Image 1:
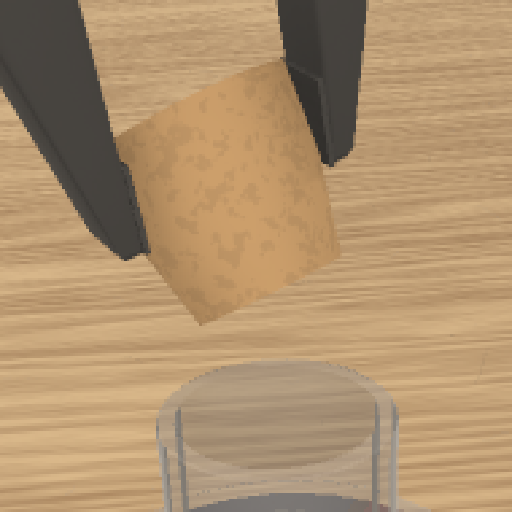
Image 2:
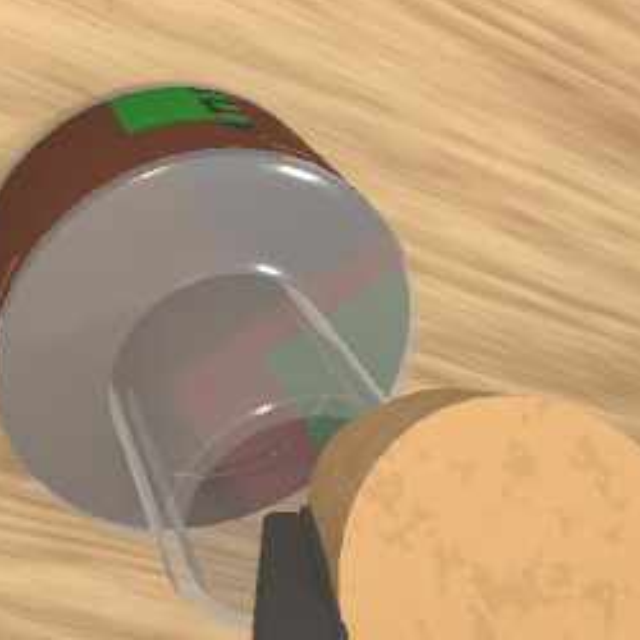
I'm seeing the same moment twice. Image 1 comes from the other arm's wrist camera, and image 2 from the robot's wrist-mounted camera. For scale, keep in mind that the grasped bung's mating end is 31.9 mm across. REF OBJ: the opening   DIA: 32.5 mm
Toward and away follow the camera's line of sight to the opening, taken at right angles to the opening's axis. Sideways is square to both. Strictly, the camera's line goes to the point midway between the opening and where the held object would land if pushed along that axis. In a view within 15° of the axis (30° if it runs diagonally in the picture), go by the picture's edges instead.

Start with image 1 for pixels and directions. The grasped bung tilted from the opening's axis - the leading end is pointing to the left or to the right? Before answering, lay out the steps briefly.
Leading end at (270, 290)
30 mm back along its center line: (186, 113)
If it were straight, that would be at (262, 101)
The difference has a component of 77.8 px to the left
At about 6.6 px/mm, that's 77.8 / 6.6 = 11.8 mm
Its back end leans asin(11.8 / 30) = 23° that way, so its leading end points to the right
So: Right
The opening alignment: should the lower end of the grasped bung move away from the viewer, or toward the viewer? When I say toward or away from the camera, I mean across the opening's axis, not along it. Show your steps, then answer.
Image 1: leading end at (270, 290), opening at (276, 414)
Image 2: leading end at (414, 517), opening at (299, 519)
Let g be the gap along the axis, d the offset away from image 1's camera, and s the offset to the right in image 1
s ≈ -0.1 mm
In image 1 it looks 19.8 mm out along the axis: 0.87 g + 0.5 d = 19.8
In image 2 it looks 12.1 mm across the axis (right is positive): 0.84 d + 0.54 s = 12.1
Solving: g = 14.4 mm, d = 14.5 mm
So: Toward
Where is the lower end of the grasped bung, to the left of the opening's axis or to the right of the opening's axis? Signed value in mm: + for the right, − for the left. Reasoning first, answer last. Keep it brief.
Leading end at (270, 290), opening at (276, 414)
Gap along the axis ≈ 14.5 mm
Pushed straight in, it lands at (274, 371)
Its miss has a component of 0.7 px to the left
Scale that way ≈ 6.14 px/mm
Offset = 0.7 / 6.14 = 0.1 mm
So: -0.1
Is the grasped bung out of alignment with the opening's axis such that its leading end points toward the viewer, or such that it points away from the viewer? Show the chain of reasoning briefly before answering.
If it were straight, the grasped bung would be seen about 65° from end-on
It's seen about 88° from end-on
Its back end leans 88 - 65 = 23° away from the viewer, so its leading end points toward the viewer
So: Toward
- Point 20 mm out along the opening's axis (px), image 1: (271, 297)
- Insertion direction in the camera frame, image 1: [0.04, 0.80, 0.60]
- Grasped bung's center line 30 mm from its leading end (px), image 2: (531, 598)
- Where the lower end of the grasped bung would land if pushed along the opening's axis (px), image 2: (357, 434)
